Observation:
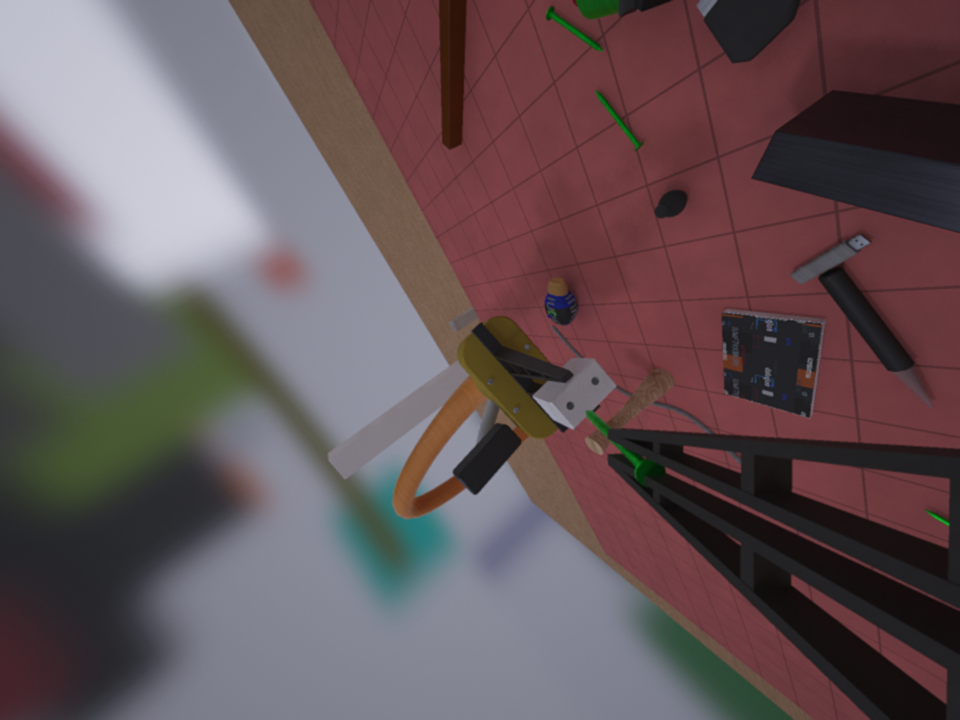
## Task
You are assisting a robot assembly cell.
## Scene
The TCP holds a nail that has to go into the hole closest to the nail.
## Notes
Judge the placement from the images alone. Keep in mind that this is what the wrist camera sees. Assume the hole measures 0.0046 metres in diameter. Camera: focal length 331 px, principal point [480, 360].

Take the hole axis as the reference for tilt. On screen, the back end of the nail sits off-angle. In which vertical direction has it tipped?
Down
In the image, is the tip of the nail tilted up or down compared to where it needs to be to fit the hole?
up
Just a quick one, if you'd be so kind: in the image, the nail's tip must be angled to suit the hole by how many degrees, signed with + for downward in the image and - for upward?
+11°
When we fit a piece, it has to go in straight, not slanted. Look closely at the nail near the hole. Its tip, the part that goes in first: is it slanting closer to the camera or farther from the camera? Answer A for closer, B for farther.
B
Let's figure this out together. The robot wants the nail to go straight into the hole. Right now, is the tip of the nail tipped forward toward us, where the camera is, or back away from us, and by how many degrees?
Back away from us, 6 degrees.
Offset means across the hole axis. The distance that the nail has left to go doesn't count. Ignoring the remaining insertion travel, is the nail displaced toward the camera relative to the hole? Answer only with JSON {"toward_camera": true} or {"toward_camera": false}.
{"toward_camera": true}
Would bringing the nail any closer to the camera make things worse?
Yes
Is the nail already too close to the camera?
Yes
